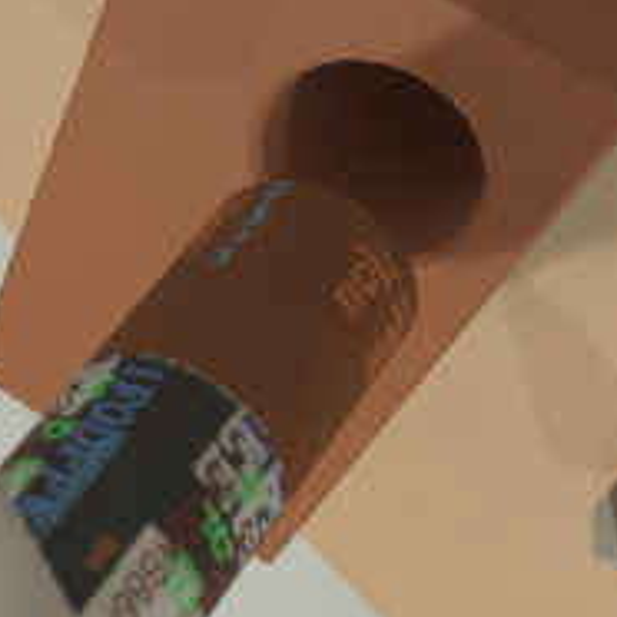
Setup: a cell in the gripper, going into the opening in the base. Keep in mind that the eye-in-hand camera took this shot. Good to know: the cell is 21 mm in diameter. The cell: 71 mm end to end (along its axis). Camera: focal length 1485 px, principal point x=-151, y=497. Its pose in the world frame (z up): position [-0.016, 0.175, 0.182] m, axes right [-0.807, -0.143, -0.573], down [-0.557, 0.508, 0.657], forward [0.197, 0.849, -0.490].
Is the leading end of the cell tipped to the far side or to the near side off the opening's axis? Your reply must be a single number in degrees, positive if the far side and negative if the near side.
-1.5
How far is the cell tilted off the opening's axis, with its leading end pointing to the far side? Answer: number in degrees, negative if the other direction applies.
-1.5
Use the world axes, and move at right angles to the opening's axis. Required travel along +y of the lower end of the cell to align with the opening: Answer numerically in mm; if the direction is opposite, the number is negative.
-3
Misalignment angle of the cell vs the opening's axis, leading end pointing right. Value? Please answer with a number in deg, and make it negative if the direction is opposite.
1.4
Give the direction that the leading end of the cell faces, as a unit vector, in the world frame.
[-0.03, -0.02, -1.00]
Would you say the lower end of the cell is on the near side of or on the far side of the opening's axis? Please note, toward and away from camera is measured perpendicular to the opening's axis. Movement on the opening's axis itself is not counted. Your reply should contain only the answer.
Far side
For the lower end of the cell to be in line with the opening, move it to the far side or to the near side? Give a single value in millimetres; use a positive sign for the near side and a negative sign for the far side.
3
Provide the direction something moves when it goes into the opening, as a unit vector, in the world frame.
[0.00, 0.00, -1.00]
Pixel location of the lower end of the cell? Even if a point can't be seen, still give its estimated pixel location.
x=310, y=273
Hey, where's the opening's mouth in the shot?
x=363, y=168
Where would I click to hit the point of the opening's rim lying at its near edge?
x=422, y=86
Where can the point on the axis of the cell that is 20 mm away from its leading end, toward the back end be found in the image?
x=206, y=406
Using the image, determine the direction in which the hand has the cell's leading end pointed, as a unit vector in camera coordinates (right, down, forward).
[0.60, -0.65, 0.46]
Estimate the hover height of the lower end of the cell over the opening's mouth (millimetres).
12
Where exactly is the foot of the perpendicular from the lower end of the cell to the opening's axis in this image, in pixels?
x=309, y=242
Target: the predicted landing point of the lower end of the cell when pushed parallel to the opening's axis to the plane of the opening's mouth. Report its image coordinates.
x=363, y=199
